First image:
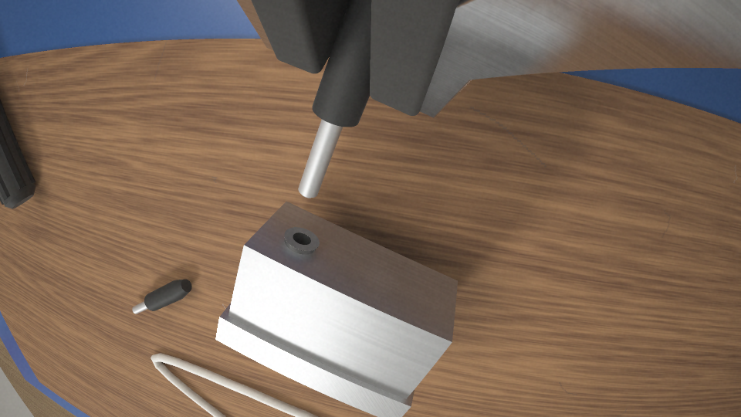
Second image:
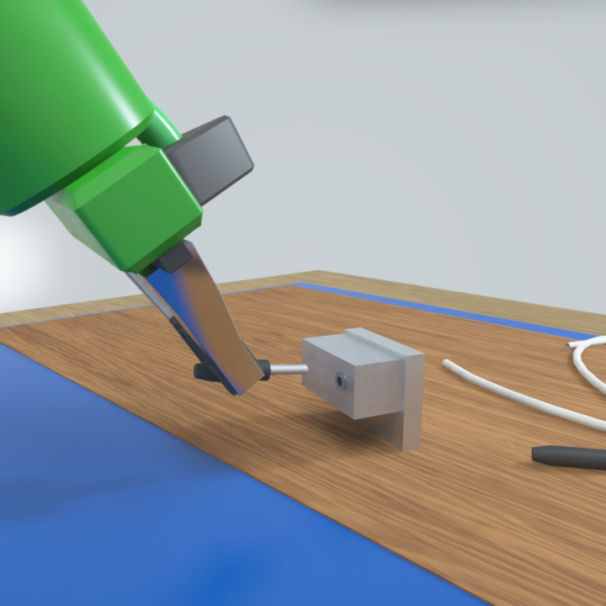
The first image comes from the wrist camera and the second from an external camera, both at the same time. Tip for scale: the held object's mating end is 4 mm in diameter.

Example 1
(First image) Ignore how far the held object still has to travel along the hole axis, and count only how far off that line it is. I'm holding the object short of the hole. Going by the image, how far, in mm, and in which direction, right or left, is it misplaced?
2.1 mm, left
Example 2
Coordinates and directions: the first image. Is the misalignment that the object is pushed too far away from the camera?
No
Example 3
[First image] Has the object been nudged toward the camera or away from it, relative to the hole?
Toward it
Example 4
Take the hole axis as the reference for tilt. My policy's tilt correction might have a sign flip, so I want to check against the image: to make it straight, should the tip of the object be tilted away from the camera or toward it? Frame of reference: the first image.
The tip should be tilted toward the camera.
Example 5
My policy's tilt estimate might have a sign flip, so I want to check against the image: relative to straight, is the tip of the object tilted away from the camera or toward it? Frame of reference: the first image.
The tip is tilted away from the camera.
